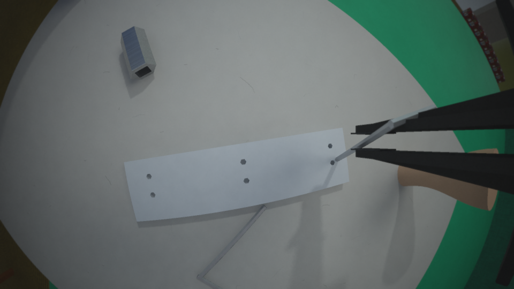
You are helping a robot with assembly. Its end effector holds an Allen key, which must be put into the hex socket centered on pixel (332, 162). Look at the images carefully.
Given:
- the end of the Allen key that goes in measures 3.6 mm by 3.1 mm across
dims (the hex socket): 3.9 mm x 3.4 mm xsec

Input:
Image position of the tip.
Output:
(337, 159)
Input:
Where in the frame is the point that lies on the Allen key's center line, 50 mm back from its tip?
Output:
(366, 141)
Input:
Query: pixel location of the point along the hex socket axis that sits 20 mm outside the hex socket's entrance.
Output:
(348, 164)
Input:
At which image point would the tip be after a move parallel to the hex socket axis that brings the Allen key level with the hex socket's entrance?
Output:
(336, 159)
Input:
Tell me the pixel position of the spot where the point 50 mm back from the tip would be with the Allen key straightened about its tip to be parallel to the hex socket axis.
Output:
(387, 163)
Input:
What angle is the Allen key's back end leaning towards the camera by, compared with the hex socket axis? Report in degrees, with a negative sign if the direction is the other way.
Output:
16
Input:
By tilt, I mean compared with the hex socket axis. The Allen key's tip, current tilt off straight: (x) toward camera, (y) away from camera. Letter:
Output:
y
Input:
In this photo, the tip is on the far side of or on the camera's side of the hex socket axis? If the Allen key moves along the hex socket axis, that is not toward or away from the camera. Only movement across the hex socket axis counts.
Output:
far side
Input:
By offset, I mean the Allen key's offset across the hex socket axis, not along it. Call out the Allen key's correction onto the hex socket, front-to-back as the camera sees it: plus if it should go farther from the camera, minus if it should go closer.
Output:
-3.4 mm
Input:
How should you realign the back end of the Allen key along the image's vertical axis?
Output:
Tilt it down
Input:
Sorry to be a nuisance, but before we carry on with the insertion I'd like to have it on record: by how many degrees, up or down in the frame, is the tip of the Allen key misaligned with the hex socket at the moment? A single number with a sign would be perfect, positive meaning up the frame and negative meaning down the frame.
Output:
-11°
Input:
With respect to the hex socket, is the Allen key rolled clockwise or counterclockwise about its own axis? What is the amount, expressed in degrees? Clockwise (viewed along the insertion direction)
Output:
Unclear from this view: probably between 36 deg clockwise and 20 deg counterclockwise. A closer look or another angle would help.
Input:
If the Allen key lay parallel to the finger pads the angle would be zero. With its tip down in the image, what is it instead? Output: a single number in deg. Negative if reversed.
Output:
15
